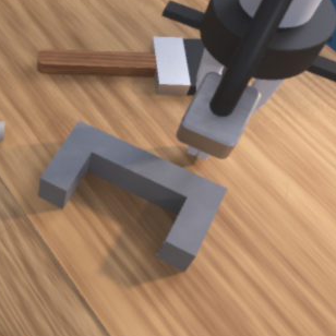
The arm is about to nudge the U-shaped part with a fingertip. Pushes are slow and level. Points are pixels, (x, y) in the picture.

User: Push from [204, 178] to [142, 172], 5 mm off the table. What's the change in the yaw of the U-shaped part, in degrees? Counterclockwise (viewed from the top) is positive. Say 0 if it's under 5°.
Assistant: 0
